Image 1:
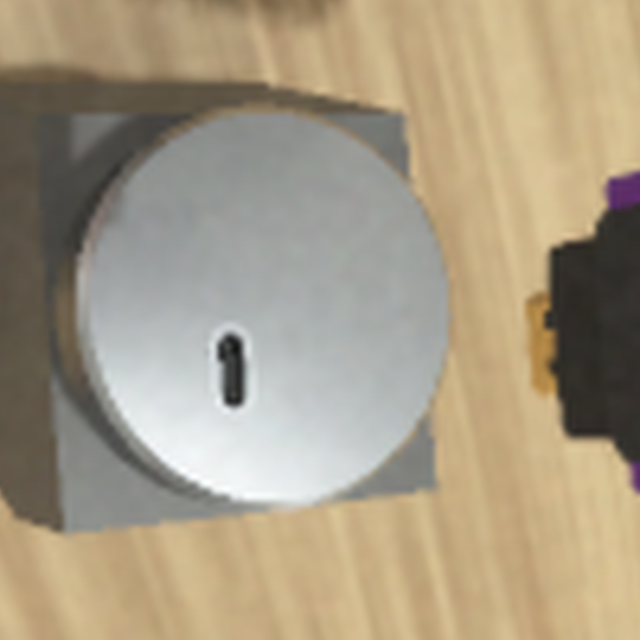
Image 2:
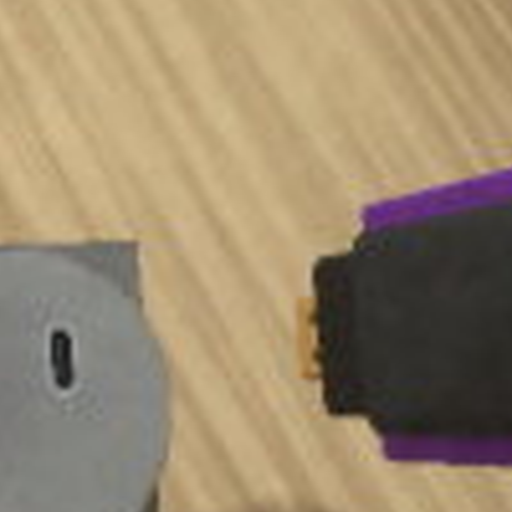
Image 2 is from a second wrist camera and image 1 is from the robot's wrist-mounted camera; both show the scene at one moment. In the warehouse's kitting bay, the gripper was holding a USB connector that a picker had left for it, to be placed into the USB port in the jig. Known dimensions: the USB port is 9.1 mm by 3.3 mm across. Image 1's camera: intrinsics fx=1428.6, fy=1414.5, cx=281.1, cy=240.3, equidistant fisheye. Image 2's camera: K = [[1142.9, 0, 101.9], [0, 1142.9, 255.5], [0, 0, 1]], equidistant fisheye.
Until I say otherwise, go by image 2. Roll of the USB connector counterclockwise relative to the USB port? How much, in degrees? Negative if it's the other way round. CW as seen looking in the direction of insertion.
0

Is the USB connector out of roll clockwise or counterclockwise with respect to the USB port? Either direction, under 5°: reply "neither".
neither

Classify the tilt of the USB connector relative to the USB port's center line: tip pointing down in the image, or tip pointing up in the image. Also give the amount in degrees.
0°

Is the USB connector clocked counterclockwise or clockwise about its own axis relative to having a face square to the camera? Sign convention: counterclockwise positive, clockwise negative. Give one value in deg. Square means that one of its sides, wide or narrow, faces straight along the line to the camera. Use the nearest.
0

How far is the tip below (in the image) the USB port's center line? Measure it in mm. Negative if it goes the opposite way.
0

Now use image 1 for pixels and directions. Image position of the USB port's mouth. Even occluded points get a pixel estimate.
[232, 370]

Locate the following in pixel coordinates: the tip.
[539, 344]

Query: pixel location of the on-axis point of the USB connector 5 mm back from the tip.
[576, 341]

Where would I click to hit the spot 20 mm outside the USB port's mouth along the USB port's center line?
[303, 365]

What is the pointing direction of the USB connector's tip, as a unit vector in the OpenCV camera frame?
[-0.40, 0.11, 0.91]

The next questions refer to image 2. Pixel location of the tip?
[306, 338]

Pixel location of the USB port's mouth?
[62, 359]

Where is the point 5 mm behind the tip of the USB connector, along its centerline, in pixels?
[335, 336]

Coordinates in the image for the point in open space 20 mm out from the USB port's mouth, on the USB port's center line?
[118, 354]

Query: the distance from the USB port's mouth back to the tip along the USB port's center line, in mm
64 mm

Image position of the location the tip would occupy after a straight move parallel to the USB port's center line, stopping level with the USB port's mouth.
[61, 359]

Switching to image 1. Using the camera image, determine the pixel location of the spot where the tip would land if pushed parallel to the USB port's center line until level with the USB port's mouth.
[233, 370]
